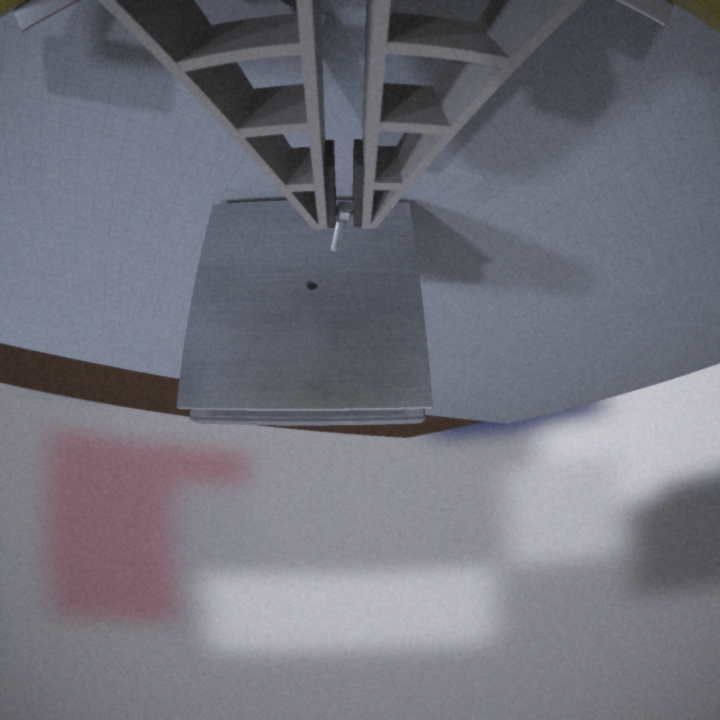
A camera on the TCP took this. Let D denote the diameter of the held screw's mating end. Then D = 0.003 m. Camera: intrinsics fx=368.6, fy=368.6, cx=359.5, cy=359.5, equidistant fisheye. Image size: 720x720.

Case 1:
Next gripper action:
Tilt the held screw's rear end 6° left and 7° farther from the camera, pivoting on its tip. Shift the held screw 8.7 mm left. Then push it straight in.

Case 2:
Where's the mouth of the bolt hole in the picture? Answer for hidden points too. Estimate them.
(312, 284)

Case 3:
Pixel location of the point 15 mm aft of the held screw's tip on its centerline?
(341, 223)

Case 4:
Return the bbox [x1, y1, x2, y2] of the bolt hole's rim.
[306, 280, 317, 289]

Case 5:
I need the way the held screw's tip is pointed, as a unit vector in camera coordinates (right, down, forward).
[-0.18, 0.22, 0.96]

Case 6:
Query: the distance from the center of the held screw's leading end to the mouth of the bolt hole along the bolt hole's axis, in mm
23.9

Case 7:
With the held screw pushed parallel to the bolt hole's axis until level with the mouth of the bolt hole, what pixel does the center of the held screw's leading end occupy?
(334, 284)

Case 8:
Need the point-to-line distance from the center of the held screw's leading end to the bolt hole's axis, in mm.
8.7
